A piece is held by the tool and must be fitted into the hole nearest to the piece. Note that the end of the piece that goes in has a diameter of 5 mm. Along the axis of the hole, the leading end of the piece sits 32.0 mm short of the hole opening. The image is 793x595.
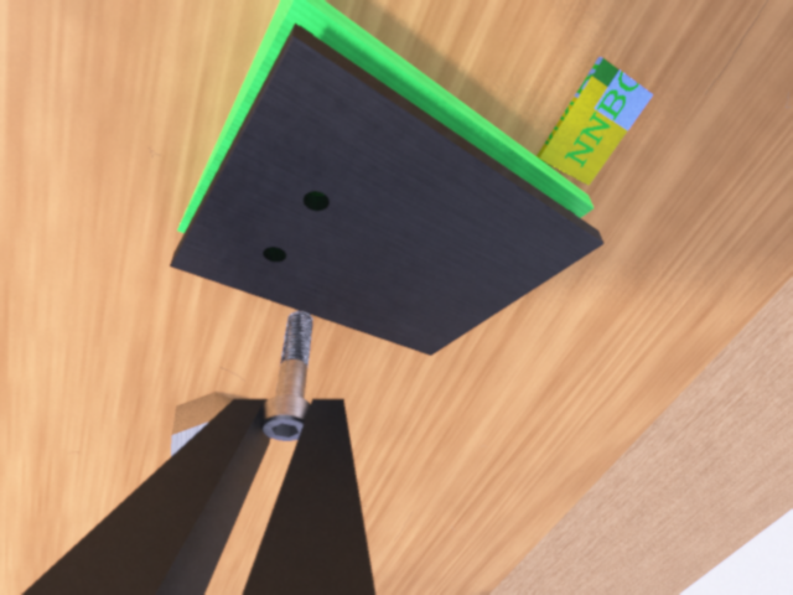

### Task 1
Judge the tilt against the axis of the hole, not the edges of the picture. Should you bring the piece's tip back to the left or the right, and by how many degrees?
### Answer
The left, 2°

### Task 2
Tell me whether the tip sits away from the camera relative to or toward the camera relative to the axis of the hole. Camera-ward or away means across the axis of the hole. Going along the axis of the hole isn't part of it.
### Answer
Away

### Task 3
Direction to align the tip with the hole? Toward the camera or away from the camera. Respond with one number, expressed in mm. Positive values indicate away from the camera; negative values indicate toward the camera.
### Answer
-1.5

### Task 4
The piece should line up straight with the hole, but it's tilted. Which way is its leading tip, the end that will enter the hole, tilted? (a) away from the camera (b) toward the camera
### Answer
a

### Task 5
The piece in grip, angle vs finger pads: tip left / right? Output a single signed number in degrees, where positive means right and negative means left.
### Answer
-3

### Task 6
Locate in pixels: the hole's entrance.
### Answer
[316, 201]

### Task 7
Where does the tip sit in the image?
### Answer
[300, 319]

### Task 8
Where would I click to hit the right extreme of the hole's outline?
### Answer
[329, 203]

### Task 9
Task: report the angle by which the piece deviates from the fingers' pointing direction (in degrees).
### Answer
28°

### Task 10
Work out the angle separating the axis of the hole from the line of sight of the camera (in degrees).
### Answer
42°

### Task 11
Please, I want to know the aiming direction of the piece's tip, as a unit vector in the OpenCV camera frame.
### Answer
[-0.05, -0.70, 0.71]

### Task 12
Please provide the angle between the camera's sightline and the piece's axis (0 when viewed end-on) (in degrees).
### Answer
48°

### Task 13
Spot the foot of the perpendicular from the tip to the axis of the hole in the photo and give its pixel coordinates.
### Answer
[306, 315]

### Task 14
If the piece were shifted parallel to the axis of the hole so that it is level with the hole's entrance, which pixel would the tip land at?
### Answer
[311, 205]
